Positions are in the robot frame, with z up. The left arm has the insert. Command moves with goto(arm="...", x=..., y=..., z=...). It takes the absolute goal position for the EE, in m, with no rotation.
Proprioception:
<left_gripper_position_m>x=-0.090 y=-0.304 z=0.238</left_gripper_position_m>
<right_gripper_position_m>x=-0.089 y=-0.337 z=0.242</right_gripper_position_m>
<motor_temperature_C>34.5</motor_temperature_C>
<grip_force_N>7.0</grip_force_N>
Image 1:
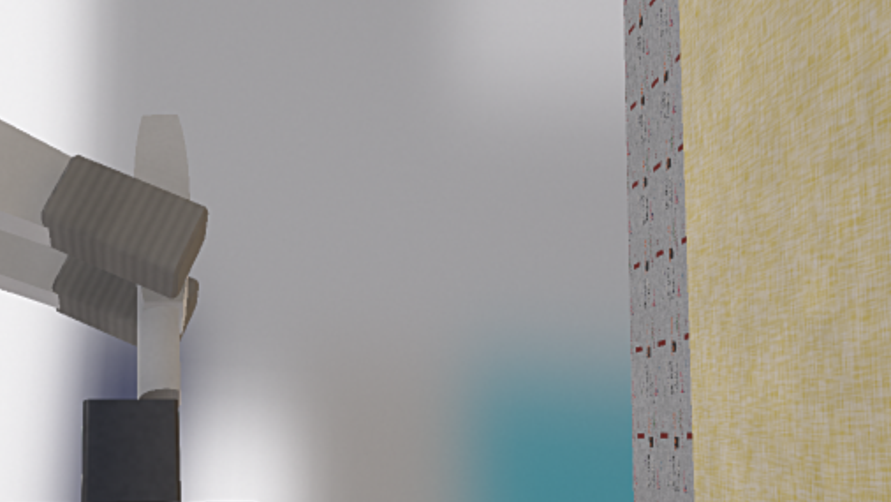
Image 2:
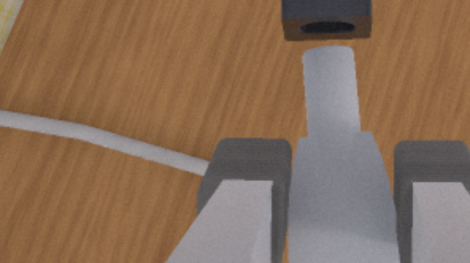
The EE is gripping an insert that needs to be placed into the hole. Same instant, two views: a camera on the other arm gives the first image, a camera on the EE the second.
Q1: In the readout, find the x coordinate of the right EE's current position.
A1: -0.089 m
